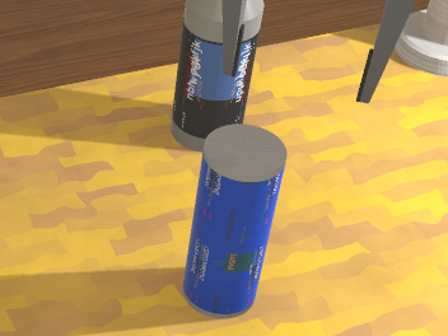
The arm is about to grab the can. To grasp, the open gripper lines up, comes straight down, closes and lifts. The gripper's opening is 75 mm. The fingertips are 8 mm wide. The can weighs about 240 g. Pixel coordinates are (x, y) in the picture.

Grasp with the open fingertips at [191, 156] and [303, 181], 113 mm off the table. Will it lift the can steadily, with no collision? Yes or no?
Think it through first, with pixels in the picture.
Way in: clear.
The fingers overlap it by 21 mm from their tips.
Width at the pads: 51 mm
Once gripped, the pads press on it about 5° from head-on.
Weight: about 240 g
Center of mass: [231, 225], 7 mm horizontally from the middle of where it's gripped
The pads can hold that.
Answer: Yes
